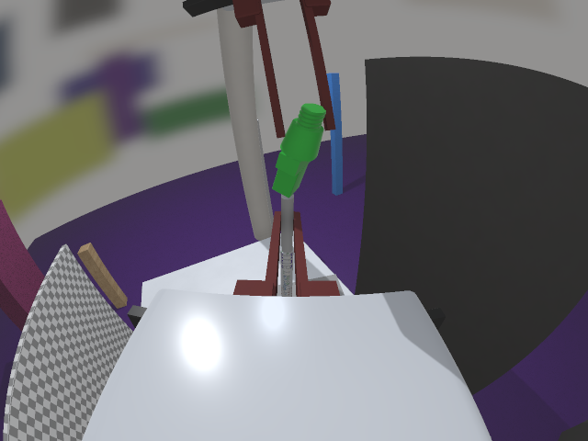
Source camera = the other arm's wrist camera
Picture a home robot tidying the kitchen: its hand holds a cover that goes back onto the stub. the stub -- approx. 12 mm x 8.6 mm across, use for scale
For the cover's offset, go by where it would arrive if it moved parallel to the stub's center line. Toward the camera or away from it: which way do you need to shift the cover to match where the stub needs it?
Away
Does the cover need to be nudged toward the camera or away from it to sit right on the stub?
Away from it
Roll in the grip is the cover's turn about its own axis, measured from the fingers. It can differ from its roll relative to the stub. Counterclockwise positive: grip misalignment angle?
-30°
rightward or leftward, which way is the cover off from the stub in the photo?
leftward
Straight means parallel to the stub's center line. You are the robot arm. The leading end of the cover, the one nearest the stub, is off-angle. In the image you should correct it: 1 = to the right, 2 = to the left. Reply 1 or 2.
1
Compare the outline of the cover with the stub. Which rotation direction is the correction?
Counterclockwise
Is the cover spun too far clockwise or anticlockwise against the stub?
clockwise
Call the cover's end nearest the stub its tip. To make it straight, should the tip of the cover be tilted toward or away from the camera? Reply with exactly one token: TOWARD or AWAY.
TOWARD
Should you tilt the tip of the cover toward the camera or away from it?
toward
